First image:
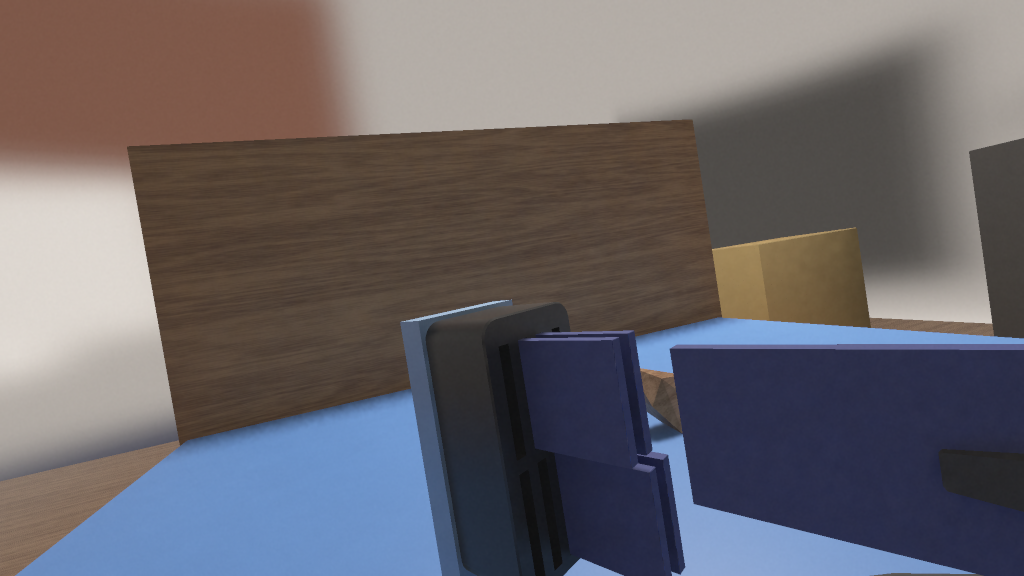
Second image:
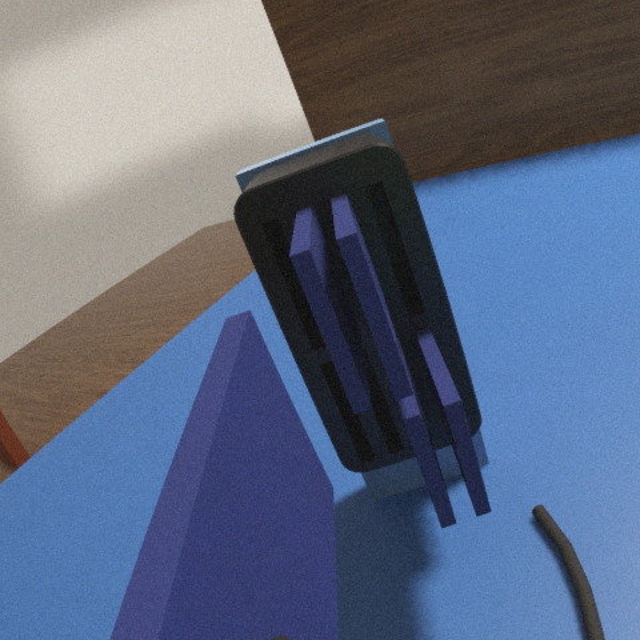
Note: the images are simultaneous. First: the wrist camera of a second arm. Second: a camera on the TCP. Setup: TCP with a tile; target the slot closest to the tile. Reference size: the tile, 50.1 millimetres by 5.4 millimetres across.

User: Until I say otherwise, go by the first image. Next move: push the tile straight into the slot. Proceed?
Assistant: Yes. It's lined up and straight, so push it straight in.
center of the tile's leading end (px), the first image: (684, 423)
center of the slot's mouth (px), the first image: (512, 401)
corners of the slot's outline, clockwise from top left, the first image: (498, 346), (508, 343), (526, 455), (516, 461)
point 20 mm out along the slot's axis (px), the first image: (547, 406)
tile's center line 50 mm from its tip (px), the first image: (885, 448)
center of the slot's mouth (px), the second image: (296, 287)
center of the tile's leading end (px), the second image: (283, 411)
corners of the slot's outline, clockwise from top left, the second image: (261, 224), (278, 218), (329, 345), (313, 350)
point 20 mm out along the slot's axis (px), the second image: (294, 309)
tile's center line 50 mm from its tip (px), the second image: (266, 593)
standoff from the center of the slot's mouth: 77.7 mm
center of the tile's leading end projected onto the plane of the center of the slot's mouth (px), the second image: (296, 287)
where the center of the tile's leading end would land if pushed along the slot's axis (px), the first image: (512, 401)
